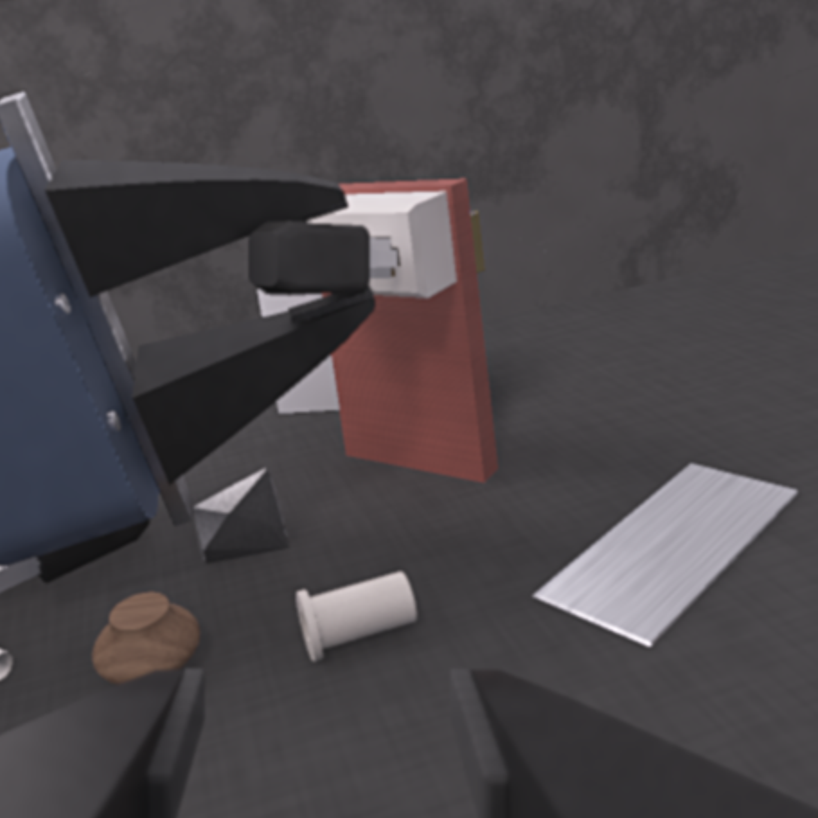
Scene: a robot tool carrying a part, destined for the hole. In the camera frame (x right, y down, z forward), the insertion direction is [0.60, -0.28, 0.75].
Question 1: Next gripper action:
Swing the part's rear end 14.0° toward the bottom of the picture and 5.0° to the far side, pivoting on its tip. Move the part 0.1 cm to the far side. Then guide it straight in.
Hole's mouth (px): [383, 256]
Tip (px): [382, 258]
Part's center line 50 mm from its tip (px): [265, 258]
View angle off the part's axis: 35.0°
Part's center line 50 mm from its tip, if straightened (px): [271, 310]
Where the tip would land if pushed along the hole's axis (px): [385, 256]
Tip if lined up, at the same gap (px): [380, 257]
